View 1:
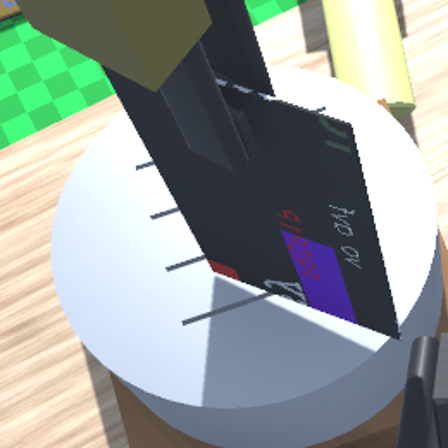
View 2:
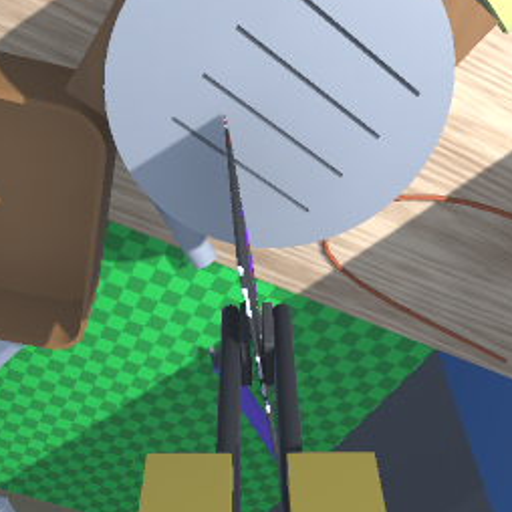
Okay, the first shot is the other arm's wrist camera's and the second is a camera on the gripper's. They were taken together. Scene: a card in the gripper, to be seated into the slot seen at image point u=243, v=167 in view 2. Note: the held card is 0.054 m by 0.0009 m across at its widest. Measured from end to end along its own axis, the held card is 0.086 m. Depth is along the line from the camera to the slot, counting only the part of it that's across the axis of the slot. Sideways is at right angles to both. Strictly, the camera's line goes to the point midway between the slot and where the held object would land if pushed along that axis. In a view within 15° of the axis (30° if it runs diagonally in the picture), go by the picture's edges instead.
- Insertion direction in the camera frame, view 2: [0.04, -0.65, 0.76]

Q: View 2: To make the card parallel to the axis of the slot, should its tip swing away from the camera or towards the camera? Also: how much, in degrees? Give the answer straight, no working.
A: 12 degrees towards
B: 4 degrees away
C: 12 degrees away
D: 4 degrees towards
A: D

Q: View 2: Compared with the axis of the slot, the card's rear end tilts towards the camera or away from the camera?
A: Towards
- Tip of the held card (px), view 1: (305, 304)
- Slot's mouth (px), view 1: (284, 288)

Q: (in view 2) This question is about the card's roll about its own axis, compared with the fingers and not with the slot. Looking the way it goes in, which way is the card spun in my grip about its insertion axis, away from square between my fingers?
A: Counterclockwise

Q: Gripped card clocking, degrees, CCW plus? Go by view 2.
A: +7°

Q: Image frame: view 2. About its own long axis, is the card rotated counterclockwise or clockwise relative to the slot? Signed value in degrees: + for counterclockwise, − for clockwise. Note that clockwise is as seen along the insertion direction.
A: -44

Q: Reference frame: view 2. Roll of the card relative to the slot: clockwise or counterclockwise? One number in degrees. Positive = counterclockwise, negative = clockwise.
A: -44
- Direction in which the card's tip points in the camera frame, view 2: [-0.02, -0.59, 0.81]
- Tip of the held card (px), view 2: (239, 194)
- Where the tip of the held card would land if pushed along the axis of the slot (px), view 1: (307, 308)
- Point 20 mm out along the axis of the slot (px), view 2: (243, 199)
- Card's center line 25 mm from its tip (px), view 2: (243, 231)
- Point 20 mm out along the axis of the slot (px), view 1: (269, 255)
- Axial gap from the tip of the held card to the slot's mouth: 0.26 cm
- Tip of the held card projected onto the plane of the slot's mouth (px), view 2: (239, 190)

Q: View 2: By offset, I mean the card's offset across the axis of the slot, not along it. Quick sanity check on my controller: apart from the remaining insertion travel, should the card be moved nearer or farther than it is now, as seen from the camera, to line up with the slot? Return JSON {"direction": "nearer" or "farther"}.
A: {"direction": "nearer"}

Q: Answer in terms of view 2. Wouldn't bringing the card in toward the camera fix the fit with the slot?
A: Yes
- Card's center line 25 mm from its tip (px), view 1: (285, 254)
